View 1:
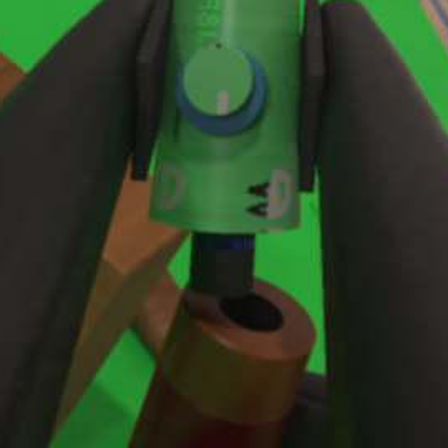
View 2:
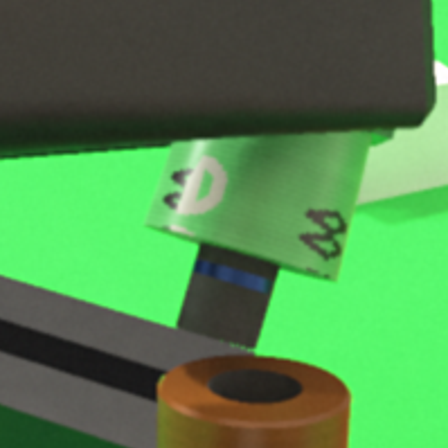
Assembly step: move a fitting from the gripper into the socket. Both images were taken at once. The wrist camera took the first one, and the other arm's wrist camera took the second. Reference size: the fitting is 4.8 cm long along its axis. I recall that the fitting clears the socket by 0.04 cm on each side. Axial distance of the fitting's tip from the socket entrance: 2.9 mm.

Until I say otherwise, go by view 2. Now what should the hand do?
Swing the fitting's back end 14° left and 19° closer to the camera, pivoting on its tip. Move the fitting 3.8 mm right and 3.9 mm closer to the camera. Then slide it straight in.
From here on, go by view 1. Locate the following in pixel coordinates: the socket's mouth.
[250, 310]
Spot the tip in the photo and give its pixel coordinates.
[220, 289]
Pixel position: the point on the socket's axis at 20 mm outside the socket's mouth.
[303, 165]
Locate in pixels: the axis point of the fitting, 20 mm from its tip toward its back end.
[230, 119]
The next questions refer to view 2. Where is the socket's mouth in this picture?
[255, 386]
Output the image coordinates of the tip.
[215, 339]
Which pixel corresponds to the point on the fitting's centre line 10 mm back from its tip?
[246, 234]
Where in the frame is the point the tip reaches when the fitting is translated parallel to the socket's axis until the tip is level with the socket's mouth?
[214, 369]
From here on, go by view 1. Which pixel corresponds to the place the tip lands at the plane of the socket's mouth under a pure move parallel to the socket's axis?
[213, 311]
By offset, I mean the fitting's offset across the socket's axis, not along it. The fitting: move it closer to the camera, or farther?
Farther
